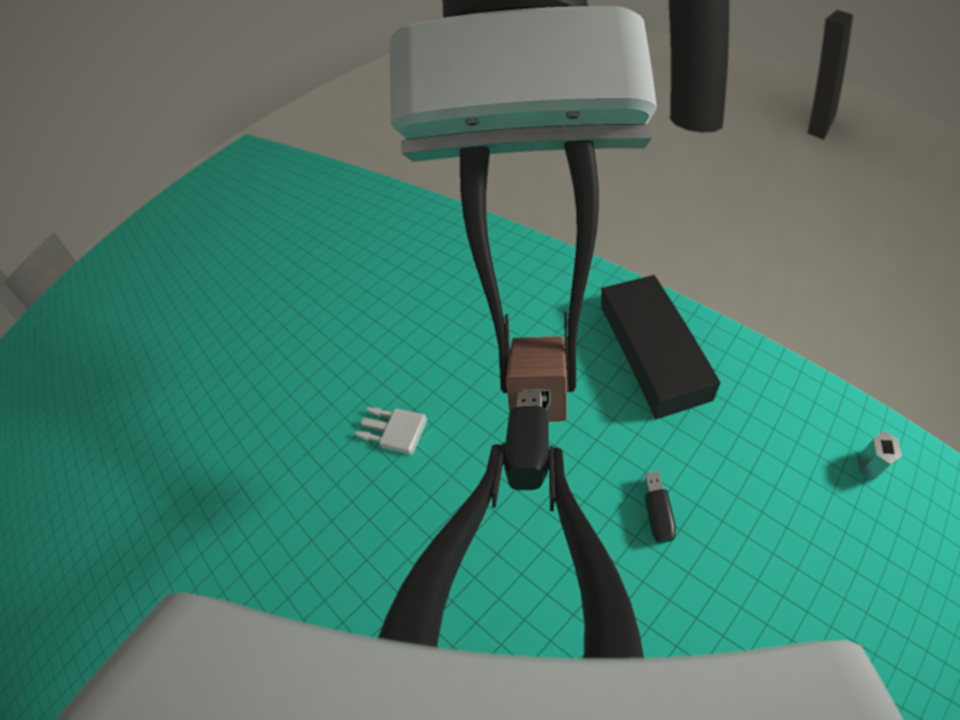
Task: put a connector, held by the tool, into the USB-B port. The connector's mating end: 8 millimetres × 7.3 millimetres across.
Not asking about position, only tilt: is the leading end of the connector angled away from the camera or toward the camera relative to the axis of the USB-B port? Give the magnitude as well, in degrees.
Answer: 0°
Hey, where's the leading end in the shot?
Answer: [530, 399]
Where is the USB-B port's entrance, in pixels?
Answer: [537, 400]
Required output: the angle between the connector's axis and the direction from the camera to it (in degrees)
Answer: 34°
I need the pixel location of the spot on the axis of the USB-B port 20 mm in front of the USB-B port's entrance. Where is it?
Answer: [535, 435]
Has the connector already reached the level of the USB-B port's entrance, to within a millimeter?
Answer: yes
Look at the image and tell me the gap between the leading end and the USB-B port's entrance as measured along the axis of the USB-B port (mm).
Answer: 0.2 mm
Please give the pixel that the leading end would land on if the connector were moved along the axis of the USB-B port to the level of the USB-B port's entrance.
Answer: [530, 399]
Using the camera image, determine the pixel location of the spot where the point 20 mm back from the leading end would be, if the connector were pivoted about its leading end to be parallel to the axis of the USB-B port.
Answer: [528, 434]
